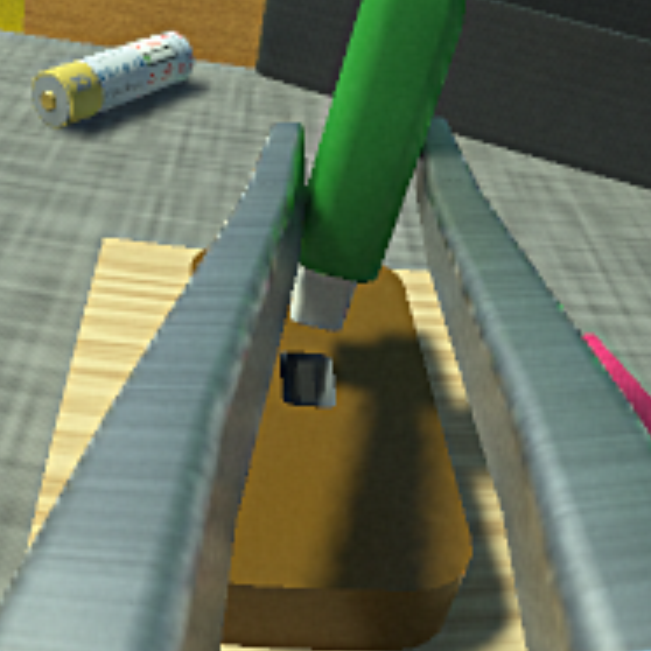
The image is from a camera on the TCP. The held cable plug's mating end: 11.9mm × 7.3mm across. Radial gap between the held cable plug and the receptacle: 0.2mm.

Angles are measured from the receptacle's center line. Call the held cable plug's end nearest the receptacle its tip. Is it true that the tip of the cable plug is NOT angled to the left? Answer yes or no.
no
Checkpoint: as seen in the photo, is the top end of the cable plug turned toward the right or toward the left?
right
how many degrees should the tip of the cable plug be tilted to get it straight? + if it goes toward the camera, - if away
-3°
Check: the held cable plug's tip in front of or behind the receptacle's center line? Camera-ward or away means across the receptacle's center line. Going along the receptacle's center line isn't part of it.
behind
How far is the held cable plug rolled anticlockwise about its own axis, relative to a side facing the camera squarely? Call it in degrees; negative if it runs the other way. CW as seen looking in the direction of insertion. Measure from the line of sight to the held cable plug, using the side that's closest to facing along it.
8
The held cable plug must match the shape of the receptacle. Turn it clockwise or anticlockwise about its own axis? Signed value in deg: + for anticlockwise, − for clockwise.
6
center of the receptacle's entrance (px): [307, 378]
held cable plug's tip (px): [316, 305]
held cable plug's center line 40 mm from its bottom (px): [400, 41]
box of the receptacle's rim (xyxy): [279, 350, 337, 408]
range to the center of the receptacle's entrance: 13.5 cm
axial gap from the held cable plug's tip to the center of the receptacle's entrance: 9.8 mm
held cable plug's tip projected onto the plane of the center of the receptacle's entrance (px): [306, 359]
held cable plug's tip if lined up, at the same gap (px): [318, 324]
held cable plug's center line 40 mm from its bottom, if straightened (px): [366, 37]
